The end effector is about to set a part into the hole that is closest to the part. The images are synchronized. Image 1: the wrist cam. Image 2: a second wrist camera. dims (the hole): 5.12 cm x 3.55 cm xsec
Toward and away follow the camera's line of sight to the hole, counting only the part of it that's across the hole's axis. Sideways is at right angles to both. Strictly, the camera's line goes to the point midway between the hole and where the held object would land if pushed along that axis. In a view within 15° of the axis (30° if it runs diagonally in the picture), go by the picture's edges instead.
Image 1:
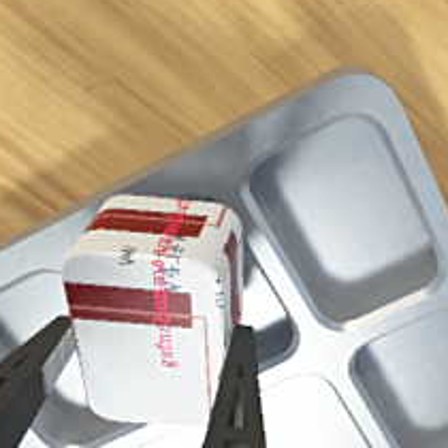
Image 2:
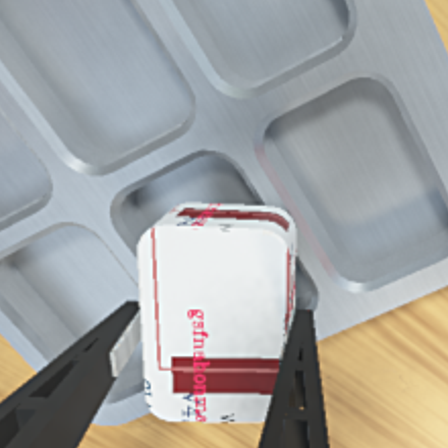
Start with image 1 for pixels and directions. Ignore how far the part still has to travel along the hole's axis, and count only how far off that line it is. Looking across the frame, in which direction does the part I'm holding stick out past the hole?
To the left.
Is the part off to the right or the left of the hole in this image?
The left
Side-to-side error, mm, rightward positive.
-7 mm
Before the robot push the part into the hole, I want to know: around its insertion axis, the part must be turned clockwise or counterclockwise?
Counterclockwise
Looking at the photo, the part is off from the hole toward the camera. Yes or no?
Yes
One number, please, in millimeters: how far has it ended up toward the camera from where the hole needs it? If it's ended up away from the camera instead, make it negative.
+6 mm
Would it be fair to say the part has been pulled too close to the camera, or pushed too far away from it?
pulled
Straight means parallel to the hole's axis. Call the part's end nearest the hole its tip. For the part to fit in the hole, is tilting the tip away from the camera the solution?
Yes
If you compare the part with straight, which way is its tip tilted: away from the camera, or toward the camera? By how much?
Toward the camera, 11 degrees
